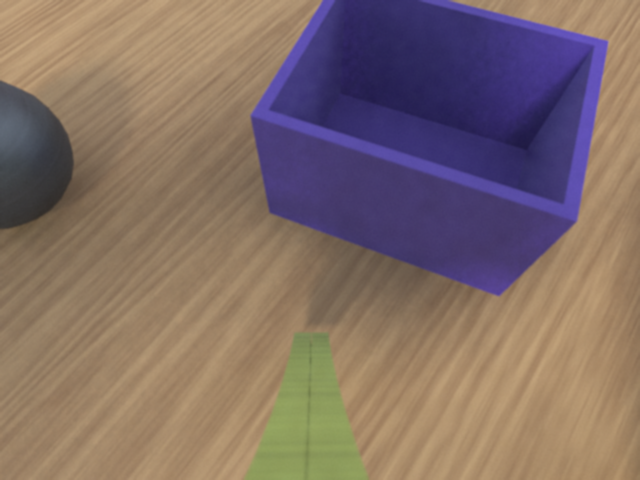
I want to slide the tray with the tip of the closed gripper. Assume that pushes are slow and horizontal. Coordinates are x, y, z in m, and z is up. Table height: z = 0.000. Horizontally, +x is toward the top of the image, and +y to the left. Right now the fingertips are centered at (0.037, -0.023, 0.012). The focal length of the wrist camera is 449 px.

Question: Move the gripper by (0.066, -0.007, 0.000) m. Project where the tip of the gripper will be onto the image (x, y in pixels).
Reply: (330, 177)

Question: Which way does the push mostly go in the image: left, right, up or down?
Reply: up

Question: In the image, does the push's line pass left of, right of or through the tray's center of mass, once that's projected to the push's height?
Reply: Left of it

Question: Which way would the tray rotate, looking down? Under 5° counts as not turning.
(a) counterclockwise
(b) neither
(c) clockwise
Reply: c
